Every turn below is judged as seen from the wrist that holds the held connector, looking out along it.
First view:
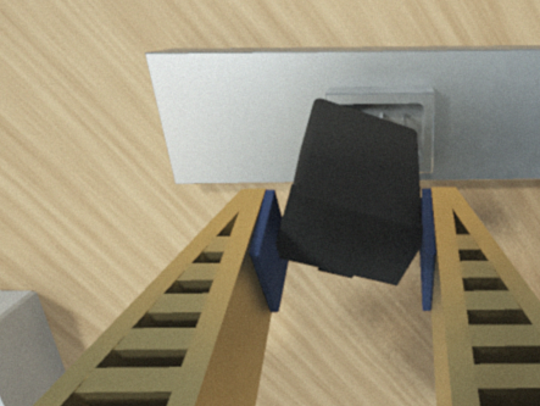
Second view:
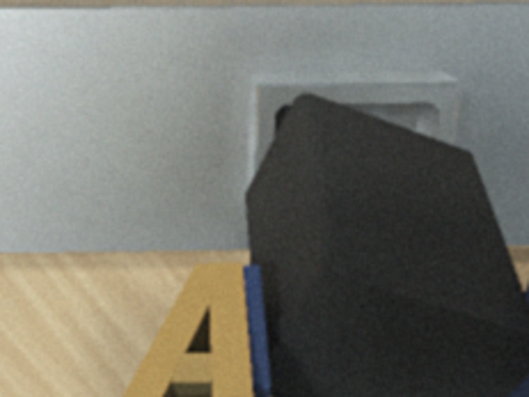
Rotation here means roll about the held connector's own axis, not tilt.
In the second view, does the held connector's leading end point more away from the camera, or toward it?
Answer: Away

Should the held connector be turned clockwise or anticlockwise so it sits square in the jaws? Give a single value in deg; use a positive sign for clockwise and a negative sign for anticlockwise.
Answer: -21.4

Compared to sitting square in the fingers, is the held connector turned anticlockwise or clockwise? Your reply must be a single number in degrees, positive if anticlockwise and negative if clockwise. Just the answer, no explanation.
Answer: -21.4

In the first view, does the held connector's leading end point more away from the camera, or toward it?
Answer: Away
